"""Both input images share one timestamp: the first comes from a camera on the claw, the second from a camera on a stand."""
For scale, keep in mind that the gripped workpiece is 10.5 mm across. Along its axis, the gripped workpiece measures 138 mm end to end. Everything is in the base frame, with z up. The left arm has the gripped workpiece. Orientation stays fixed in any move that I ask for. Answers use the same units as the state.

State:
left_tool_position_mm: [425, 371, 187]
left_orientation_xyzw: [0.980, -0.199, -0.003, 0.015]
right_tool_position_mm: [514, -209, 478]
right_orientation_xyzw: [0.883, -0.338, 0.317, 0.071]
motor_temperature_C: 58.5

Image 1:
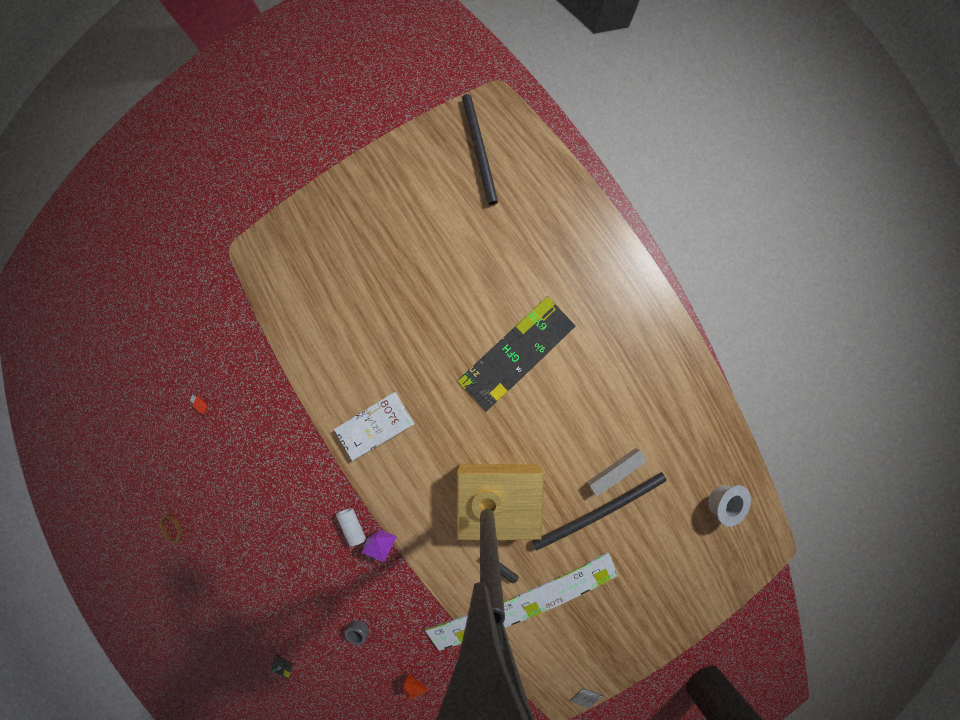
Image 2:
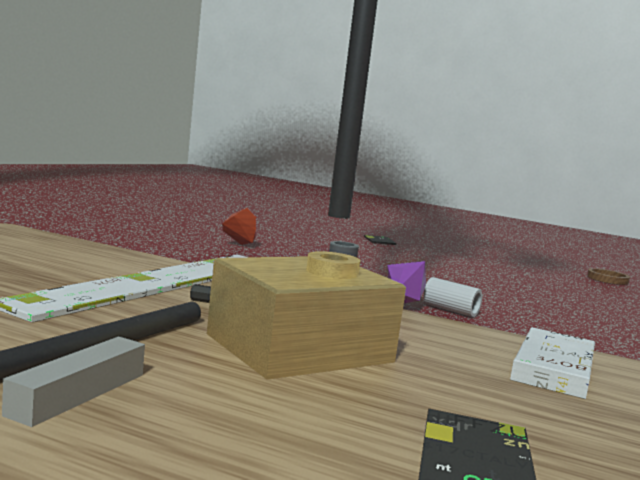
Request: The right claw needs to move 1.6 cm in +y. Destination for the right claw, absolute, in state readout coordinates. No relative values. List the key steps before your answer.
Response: Now at [514, -209, 478]
Move by [0, 16, 0]
x: 514 + 0 = 514
y: -209 + 16 = -193
z: 478 + 0 = 478
So: [514, -193, 478]

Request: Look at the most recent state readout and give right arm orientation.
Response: [0.883, -0.338, 0.317, 0.071]
